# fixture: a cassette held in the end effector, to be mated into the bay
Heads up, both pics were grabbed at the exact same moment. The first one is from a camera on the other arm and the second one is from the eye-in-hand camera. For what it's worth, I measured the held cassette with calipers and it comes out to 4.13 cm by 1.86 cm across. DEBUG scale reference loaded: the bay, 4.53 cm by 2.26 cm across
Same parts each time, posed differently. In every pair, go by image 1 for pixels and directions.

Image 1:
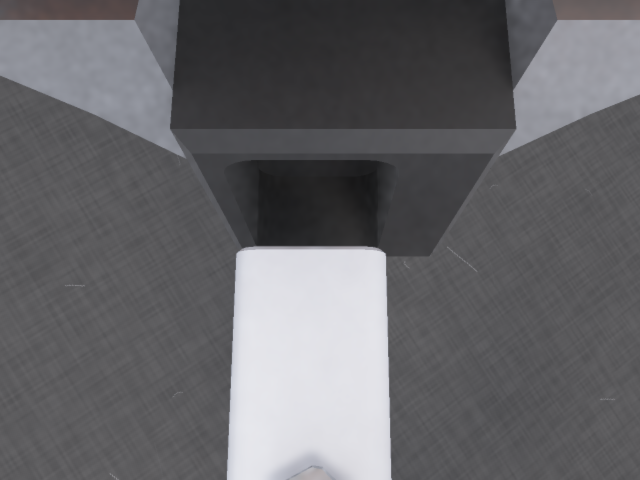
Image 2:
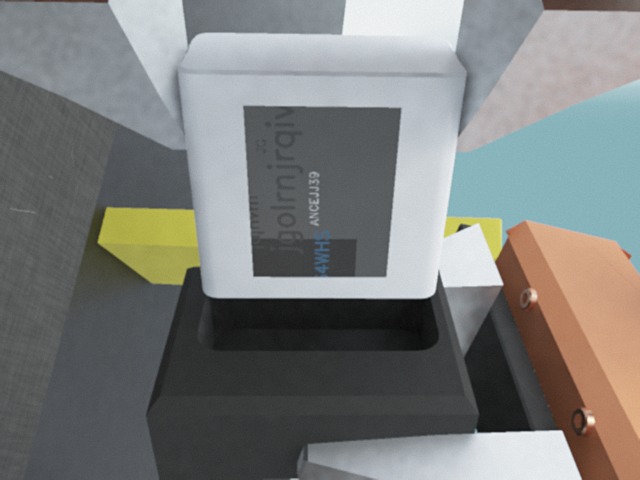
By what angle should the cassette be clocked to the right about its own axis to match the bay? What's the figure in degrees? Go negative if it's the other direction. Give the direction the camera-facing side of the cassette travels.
0

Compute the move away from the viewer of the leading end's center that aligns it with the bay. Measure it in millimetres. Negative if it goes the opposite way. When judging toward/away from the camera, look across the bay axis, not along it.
0

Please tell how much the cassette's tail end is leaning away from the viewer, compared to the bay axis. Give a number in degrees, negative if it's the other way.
0

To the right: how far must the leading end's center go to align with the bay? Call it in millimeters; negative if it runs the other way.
0

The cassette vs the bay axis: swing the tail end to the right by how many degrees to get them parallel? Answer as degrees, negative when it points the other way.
0
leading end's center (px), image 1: (314, 280)
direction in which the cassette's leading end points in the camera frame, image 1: [0.00, -0.96, 0.27]

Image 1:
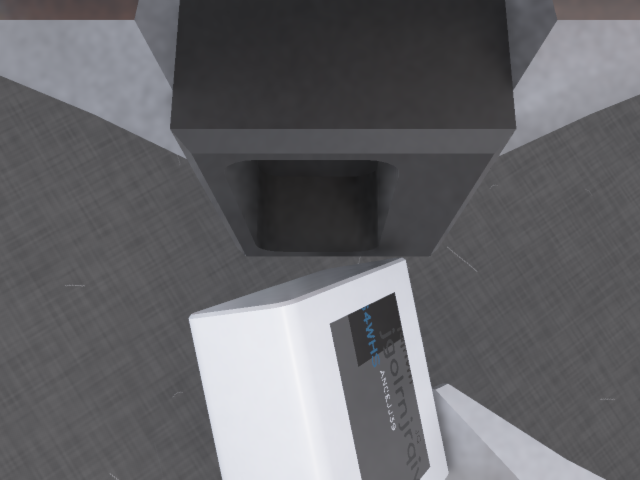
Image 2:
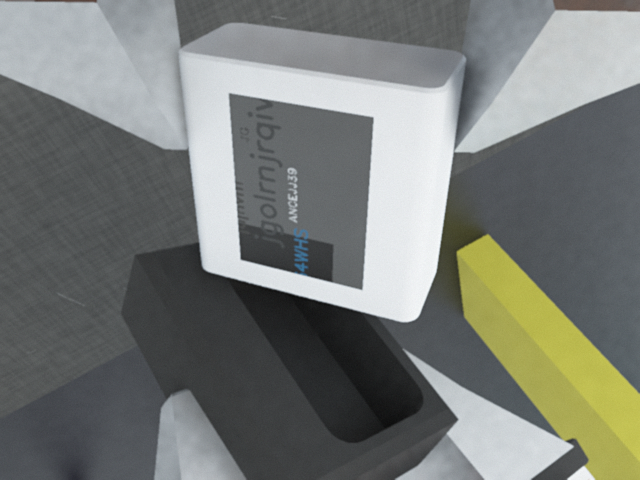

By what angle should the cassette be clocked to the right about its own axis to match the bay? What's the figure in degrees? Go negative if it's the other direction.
32

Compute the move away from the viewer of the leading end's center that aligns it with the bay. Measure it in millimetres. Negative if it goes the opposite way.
-7

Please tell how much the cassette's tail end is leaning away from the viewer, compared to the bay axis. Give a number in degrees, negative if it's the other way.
17

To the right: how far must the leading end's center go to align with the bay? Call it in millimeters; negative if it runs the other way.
1

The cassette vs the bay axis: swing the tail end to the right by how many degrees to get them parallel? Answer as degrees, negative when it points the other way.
-12
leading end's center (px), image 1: (309, 282)
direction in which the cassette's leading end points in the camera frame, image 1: [-0.20, -0.98, -0.02]

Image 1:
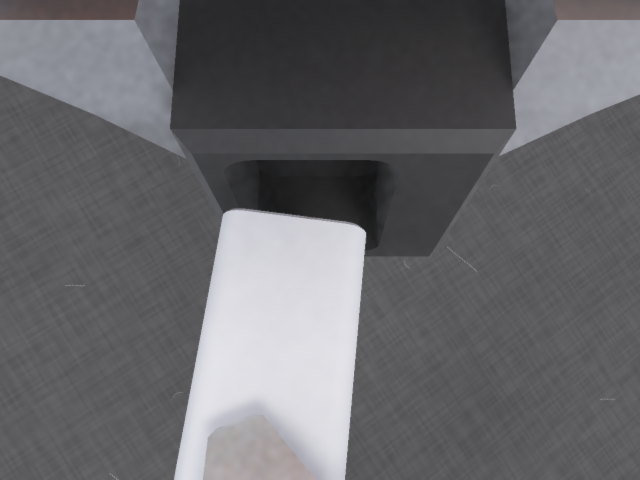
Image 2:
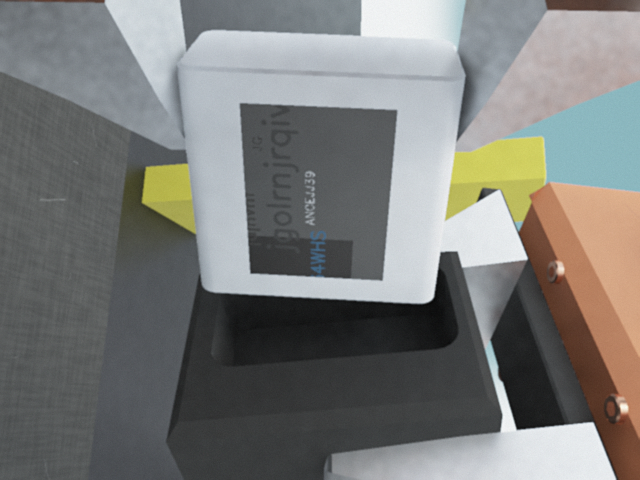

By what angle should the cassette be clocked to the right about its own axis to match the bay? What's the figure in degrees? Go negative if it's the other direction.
-5

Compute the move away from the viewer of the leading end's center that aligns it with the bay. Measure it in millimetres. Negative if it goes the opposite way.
-2

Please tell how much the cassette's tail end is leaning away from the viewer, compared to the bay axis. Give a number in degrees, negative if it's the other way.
-7

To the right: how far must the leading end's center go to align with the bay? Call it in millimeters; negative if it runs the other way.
4

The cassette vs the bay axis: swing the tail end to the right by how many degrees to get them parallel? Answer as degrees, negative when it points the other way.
6
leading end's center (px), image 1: (291, 268)
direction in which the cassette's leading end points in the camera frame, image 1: [0.10, -0.92, 0.39]
